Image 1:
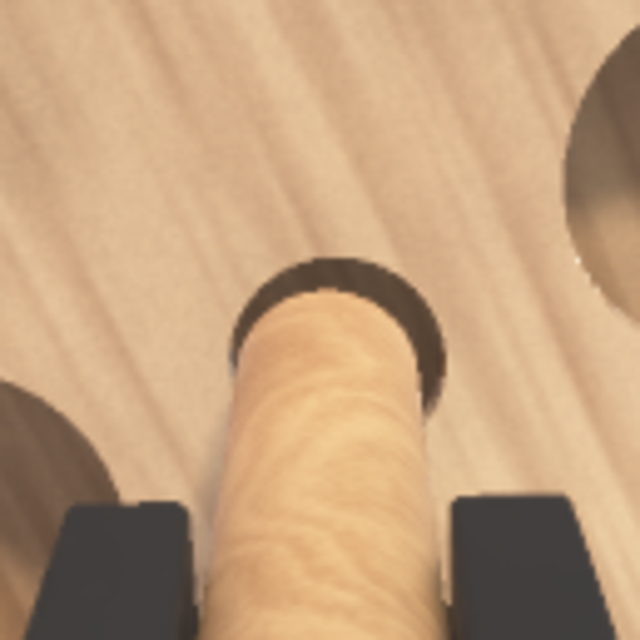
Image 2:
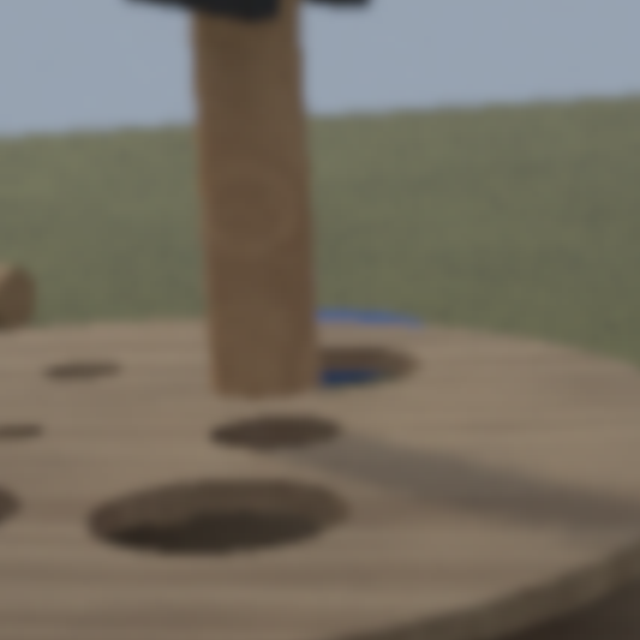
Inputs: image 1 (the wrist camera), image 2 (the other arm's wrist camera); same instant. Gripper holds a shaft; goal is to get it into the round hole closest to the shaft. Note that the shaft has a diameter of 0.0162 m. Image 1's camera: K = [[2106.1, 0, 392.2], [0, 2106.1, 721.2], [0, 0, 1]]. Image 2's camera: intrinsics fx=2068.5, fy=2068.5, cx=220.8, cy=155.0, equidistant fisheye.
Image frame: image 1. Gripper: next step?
It's lined up and straight, so guide it straight in.
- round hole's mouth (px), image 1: [337, 364]
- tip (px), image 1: [327, 380]
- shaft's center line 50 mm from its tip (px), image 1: [324, 597]
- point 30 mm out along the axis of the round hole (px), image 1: [336, 473]
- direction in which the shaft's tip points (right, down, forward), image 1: [-0.02, -0.44, 0.90]
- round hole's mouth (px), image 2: [275, 432]
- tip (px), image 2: [266, 386]
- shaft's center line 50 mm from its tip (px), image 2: [246, 43]
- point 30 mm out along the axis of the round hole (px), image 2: [264, 230]
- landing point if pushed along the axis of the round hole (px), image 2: [268, 433]
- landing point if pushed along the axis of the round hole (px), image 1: [327, 357]
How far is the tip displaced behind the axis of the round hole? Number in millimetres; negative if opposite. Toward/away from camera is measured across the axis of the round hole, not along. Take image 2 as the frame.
-0.3
